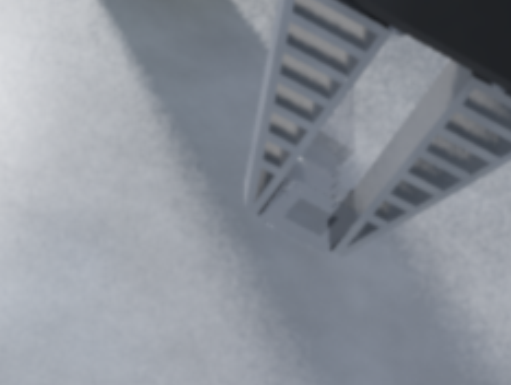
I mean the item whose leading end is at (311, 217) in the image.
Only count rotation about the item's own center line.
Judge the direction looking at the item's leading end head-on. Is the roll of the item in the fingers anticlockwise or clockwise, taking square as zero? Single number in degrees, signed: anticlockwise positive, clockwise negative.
-3
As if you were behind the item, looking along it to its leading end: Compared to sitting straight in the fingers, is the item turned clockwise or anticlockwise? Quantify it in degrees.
Anticlockwise, 3°
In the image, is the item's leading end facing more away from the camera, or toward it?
Toward
